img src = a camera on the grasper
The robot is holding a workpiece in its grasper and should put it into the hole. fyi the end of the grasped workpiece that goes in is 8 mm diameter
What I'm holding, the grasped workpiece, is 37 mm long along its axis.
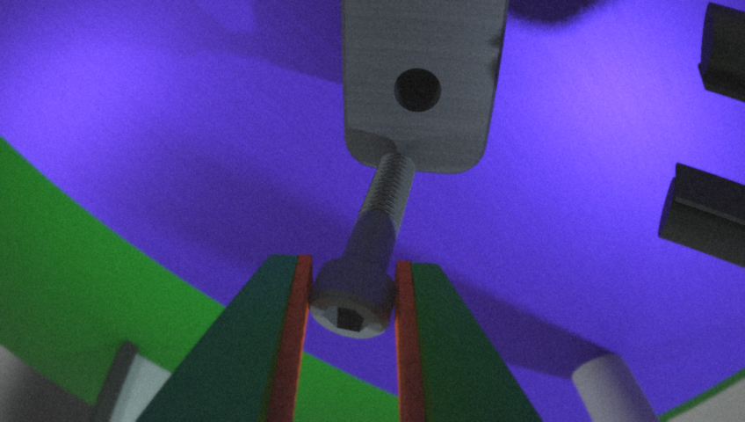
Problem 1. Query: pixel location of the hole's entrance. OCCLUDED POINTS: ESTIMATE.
[417, 90]

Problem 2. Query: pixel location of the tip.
[397, 166]

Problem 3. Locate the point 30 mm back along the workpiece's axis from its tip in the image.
[358, 280]

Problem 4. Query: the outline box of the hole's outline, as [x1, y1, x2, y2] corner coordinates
[393, 68, 441, 112]

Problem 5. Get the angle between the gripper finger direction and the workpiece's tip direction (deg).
17°

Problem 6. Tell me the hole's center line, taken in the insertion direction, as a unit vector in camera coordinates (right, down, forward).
[0.11, -0.63, 0.77]

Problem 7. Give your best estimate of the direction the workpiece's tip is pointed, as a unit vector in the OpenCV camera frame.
[0.25, -0.67, 0.70]

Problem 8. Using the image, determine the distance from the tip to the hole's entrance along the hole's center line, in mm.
3.7 mm

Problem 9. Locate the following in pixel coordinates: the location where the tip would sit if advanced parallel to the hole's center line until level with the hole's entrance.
[398, 157]

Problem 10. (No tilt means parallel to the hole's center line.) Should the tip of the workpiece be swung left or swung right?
It should be swung left.

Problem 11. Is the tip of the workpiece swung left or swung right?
It's swung right.

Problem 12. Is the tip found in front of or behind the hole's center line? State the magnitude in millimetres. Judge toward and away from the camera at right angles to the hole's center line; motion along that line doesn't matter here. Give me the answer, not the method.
Behind, 15.9 mm

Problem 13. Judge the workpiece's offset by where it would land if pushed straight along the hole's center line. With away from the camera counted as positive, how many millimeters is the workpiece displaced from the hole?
15.9 mm

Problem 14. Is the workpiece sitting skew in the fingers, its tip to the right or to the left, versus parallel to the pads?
Right

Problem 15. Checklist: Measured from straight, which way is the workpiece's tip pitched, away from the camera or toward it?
The tip is pitched 4° toward the camera.

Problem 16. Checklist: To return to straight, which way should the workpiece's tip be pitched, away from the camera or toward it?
The tip should be pitched 4° away from the camera.
